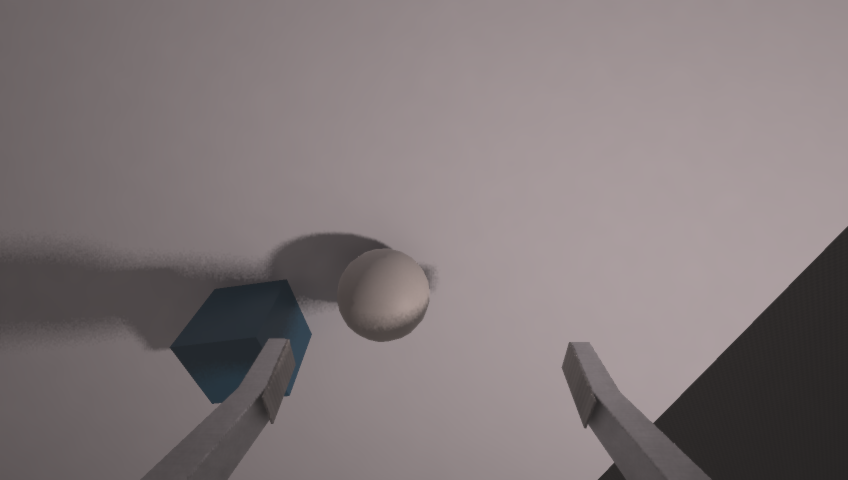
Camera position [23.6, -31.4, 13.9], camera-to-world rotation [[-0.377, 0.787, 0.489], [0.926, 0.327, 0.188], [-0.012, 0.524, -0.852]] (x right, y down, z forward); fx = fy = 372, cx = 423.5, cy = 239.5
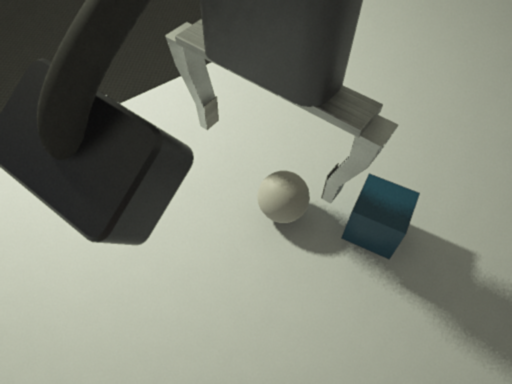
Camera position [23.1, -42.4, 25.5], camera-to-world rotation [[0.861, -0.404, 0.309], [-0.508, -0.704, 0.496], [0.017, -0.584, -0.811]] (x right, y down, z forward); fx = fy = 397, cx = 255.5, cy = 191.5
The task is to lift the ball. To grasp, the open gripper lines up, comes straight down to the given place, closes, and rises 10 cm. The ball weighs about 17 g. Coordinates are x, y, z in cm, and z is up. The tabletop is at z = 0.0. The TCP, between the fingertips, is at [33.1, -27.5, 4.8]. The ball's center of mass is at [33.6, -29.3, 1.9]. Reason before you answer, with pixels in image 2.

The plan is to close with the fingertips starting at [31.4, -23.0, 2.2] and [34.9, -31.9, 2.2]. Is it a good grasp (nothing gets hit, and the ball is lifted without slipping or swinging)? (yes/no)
Open fingertips: [215, 149] and [320, 213]
Their height above the table: 2.2 cm
Way in: clear.
The fingers overlap it by 1.6 cm from their tips.
Width at the pads: 3.7 cm
Once gripped, the pads press on it about 10° from head-on.
Weight: about 17 g
Center of mass: [283, 196], 0.2 cm horizontally from the middle of where it's gripped
The pads can hold that.
Answer: yes
